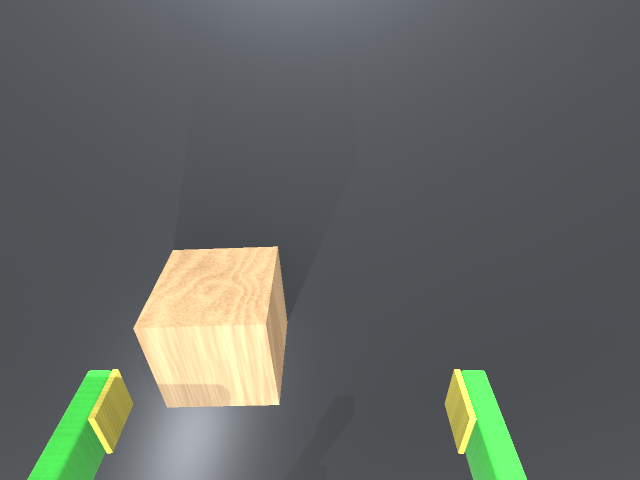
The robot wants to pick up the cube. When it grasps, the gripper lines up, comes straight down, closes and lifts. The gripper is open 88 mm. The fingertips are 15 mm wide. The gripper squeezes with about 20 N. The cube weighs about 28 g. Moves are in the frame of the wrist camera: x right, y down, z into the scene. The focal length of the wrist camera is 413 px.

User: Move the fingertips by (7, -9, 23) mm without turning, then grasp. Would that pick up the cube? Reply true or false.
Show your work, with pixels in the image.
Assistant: Open fingertips: (180, 333) and (448, 332)
Their height above the table: 19 mm
Way in: a finger hits the cube at (168, 390).
Answer: false

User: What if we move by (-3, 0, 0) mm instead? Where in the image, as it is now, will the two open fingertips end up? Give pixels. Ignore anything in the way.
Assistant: (116, 386) and (438, 386)

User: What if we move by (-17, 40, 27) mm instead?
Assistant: (115, 475) and (374, 476)

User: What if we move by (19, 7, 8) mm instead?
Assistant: (204, 399) and (505, 399)

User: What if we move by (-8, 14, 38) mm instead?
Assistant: (152, 386) and (393, 386)

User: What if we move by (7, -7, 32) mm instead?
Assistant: (187, 333) and (439, 333)
